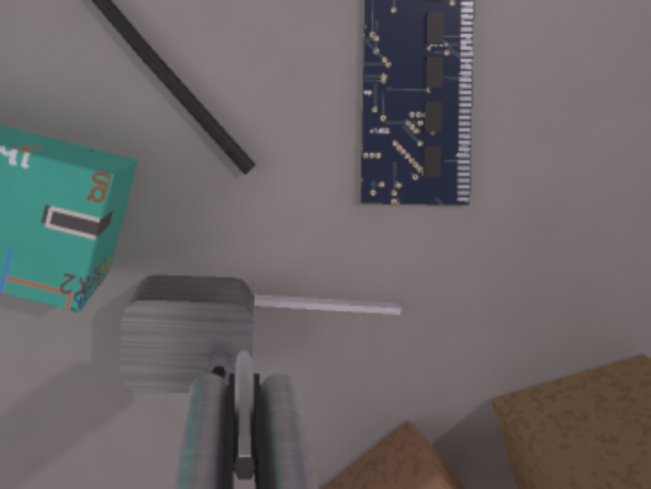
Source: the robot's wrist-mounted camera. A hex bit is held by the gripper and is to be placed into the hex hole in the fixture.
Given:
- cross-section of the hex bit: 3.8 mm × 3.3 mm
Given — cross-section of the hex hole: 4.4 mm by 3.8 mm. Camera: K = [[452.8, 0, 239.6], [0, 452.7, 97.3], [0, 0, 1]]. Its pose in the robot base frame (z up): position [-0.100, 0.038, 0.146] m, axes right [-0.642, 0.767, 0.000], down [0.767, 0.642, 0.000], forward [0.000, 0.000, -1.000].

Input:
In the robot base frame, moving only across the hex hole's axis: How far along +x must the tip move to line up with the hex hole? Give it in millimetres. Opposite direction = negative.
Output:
11.4
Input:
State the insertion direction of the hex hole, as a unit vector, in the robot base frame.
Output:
[0.00, 0.00, -1.00]
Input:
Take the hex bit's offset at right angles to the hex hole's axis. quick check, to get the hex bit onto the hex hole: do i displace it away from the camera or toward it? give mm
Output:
away from the camera, 9.4 mm
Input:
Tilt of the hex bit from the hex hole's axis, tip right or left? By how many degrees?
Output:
1° right
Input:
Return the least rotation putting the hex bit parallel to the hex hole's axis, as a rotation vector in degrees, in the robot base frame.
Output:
[-8, 9, 0]
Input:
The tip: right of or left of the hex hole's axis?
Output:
right
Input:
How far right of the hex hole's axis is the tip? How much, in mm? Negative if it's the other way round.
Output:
6.4
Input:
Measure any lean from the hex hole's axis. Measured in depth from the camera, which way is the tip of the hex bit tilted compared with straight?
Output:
Away from the camera
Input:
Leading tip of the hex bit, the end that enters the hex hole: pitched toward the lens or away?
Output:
Away
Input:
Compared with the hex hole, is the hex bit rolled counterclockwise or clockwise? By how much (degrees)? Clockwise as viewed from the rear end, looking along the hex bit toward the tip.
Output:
Hard to tell from this view: somewhere between 15° clockwise and 15° counterclockwise. I'd look again from closer, or from another side.
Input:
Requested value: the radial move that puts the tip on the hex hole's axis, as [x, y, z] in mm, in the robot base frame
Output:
[11.4, 0.8, 0.0]
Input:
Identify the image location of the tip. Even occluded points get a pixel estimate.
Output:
(243, 357)
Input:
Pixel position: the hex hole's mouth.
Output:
(218, 373)
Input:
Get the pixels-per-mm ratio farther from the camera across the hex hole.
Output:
3.7
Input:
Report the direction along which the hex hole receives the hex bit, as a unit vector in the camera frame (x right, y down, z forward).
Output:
[0.00, 0.00, 1.00]
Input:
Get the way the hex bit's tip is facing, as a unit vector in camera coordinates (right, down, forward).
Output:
[0.00, 0.20, 0.98]
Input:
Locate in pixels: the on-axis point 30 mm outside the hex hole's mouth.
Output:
(212, 461)
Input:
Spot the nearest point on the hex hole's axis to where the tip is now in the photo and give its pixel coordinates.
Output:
(217, 394)
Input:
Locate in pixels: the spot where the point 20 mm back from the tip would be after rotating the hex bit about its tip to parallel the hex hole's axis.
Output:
(244, 413)
